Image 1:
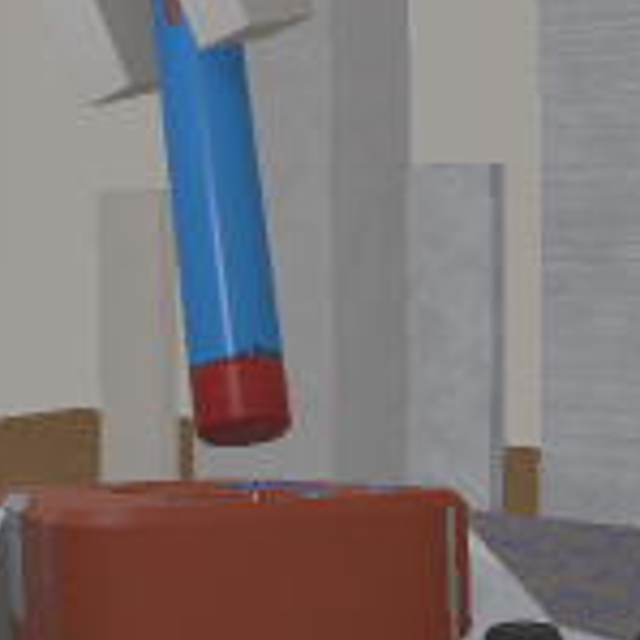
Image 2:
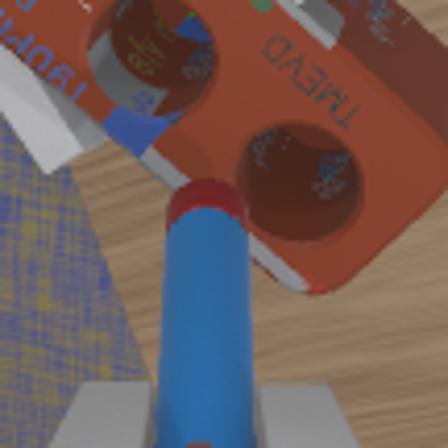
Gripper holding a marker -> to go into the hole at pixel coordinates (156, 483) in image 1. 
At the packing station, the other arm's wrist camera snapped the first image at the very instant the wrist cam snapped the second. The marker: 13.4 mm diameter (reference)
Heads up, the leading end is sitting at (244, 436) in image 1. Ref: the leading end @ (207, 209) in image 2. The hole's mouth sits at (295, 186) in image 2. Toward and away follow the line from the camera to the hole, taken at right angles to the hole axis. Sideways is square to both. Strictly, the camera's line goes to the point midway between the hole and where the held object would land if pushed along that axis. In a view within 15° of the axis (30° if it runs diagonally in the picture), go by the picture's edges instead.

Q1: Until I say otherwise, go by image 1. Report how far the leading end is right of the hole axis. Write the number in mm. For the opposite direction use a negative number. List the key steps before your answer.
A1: Leading end at (244, 436), hole at (156, 483)
Gap along the axis ≈ 6.1 mm
Pushed straight in, it lands at (246, 481)
Its miss has a component of 89.3 px right
Scale that way ≈ 7.19 px/mm
Offset = 89.3 / 7.19 = 12.4 mm
Final answer: 12.4
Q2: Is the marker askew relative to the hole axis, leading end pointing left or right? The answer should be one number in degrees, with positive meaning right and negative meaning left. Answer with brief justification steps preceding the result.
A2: Leading end at (244, 436)
50 mm back along its center line: (206, 111)
If it were straight, that would be at (229, 80)
The difference has a component of 21.8 px left
At about 6.91 px/mm, that's 21.8 / 6.91 = 3.2 mm
Its back end leans asin(3.2 / 50) = 4° that way, so its leading end points right
Final answer: 4
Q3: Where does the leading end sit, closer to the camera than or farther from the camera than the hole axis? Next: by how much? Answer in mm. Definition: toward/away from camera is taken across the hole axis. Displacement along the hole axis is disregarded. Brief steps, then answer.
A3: Image 1: leading end at (244, 436), hole at (156, 483)
Image 2: leading end at (207, 209), hole at (295, 186)
Let g be the gap along the axis, d the offset away from image 1's camera, and s the offset to the right in image 1
s ≈ 12.4 mm
In image 1 it looks 5.9 mm out along the axis: 1.0 g + 0.02 d = 5.9
In image 2 it looks -12.3 mm across the axis (right is positive): 0.81 d - 0.58 s = -12.3
Solving: g = 6.0 mm, d = -6.3 mm
Final answer: 6.3 mm closer
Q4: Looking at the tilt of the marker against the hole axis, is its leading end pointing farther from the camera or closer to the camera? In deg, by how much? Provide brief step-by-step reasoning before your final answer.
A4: If it were straight, the marker would be seen about 90° from end-on
It's seen about 104° from end-on
Its back end leans 104 - 90 = 14° farther from the camera, so its leading end points closer to the camera
Final answer: 14° closer
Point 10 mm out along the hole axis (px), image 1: (154, 412)
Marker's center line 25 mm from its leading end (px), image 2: (206, 302)
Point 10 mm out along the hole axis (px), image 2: (286, 211)
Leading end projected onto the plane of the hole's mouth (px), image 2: (214, 194)
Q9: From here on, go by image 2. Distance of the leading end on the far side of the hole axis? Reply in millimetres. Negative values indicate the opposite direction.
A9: 7.3
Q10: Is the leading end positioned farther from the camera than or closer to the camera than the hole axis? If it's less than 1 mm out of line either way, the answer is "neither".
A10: Farther
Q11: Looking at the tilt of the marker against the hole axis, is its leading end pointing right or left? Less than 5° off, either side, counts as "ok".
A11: Left
